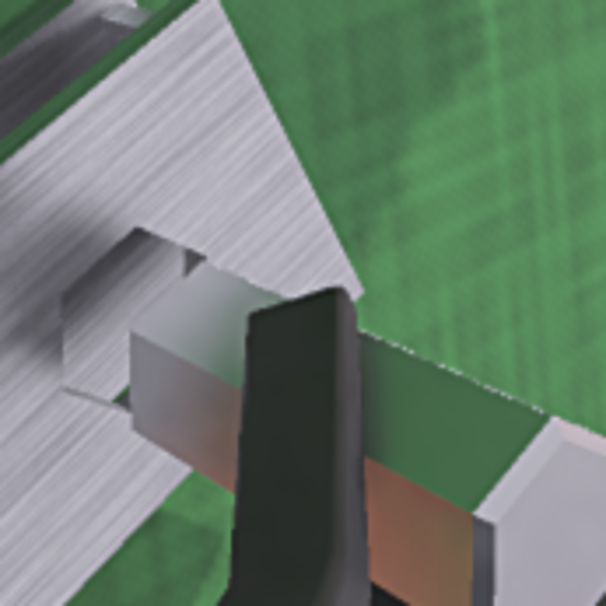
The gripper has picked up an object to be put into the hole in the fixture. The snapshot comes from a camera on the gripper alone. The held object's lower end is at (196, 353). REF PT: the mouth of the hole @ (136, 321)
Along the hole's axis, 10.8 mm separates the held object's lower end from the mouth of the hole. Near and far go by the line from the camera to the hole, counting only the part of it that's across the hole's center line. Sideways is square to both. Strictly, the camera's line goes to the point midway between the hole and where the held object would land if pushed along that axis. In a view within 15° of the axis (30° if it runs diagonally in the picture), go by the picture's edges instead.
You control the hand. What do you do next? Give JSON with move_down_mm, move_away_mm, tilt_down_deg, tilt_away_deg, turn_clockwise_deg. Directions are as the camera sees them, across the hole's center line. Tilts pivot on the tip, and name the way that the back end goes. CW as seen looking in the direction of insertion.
{"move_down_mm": 0.0, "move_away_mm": 0.0, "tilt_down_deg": 0, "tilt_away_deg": 0, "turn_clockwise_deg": 0}
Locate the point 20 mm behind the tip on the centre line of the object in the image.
(323, 420)
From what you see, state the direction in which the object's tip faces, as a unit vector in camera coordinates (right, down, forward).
[-0.64, -0.08, 0.76]
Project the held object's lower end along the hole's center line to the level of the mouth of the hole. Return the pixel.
(137, 322)
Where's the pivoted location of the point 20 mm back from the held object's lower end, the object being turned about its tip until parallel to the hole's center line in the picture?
(324, 422)
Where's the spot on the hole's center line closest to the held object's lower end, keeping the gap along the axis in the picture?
(196, 353)
